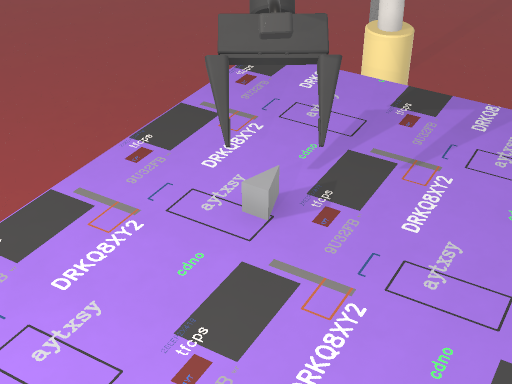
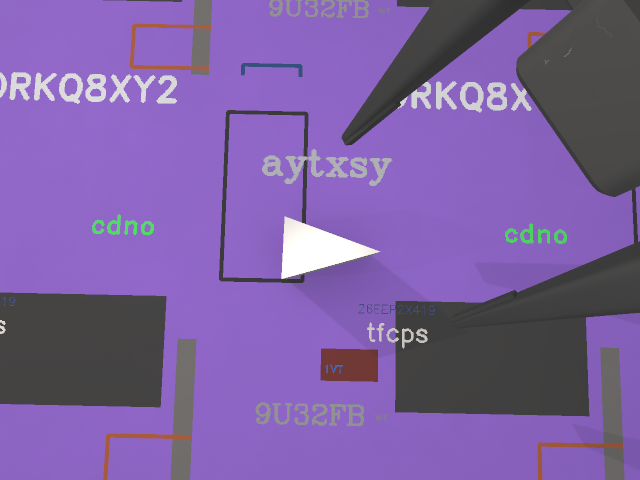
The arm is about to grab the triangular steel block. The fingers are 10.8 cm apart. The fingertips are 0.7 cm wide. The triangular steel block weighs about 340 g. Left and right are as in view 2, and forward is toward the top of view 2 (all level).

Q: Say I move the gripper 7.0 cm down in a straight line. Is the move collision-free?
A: No.
